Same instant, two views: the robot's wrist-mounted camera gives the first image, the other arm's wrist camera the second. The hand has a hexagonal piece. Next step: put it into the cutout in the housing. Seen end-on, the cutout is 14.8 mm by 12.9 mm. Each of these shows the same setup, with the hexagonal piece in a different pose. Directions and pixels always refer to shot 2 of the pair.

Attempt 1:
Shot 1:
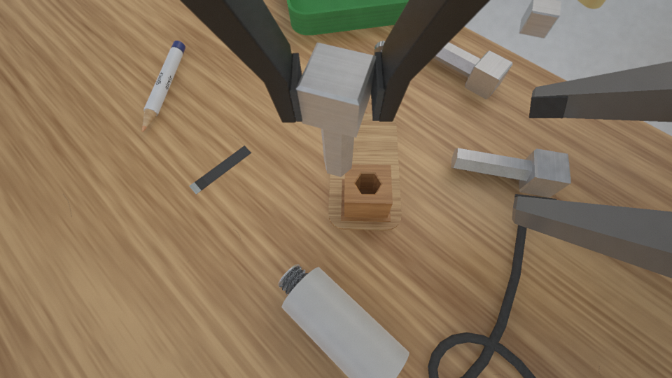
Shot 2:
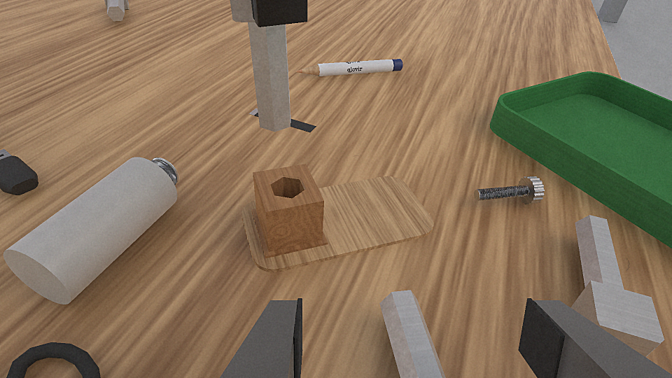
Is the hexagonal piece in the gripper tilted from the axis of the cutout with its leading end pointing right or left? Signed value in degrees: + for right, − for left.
+2
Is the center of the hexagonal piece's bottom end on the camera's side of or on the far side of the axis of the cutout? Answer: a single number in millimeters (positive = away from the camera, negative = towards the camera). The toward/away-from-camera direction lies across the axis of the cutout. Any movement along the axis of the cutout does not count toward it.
+16.1
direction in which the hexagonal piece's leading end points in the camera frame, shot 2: [-0.03, 0.75, 0.66]

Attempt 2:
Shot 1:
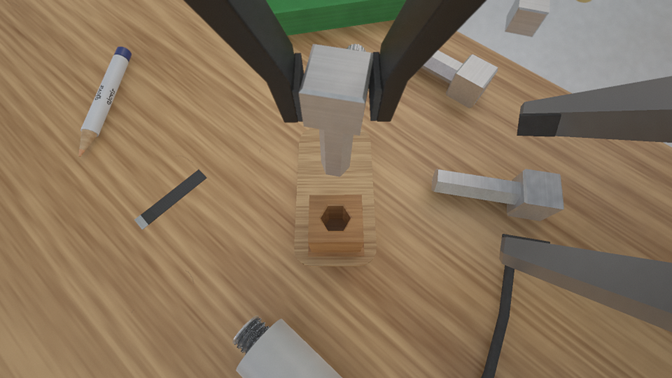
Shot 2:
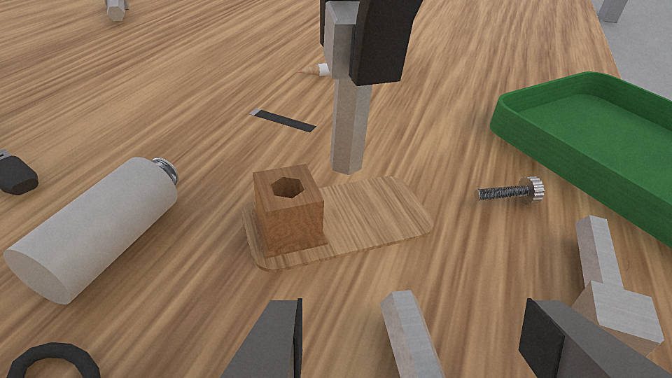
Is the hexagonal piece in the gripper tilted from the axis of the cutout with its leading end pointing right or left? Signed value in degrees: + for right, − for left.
0
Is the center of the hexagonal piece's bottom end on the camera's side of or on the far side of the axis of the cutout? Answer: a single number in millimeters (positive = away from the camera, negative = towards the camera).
+8.3
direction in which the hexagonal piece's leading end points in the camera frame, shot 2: [-0.06, 0.75, 0.66]

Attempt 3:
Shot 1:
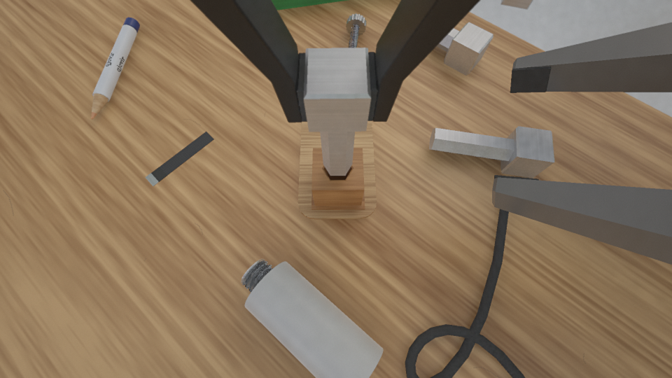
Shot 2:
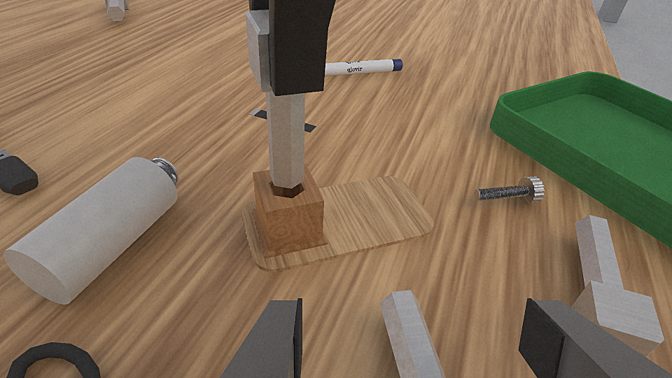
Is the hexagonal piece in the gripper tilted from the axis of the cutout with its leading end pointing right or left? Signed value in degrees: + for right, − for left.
0
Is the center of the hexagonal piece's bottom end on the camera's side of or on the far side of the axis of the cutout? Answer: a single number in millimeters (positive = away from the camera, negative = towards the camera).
0.0
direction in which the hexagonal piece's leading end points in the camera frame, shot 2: [-0.06, 0.77, 0.64]

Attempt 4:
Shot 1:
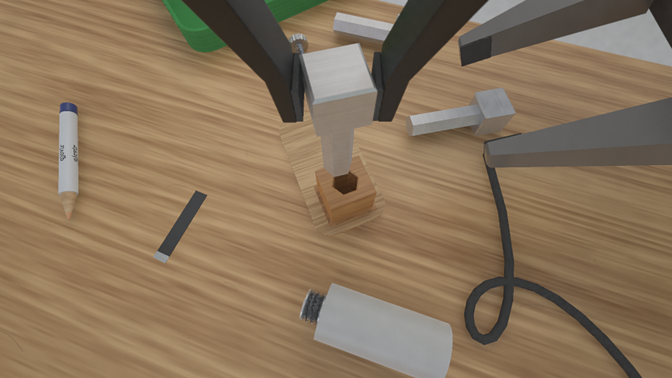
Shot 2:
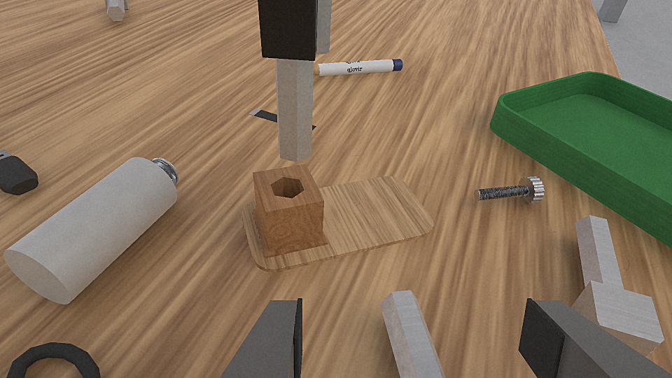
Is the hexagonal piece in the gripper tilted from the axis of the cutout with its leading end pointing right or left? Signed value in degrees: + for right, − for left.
0
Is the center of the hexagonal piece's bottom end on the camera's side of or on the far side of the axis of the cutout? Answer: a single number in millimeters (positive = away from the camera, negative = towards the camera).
+3.7
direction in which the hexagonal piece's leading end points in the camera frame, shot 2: [-0.06, 0.77, 0.64]
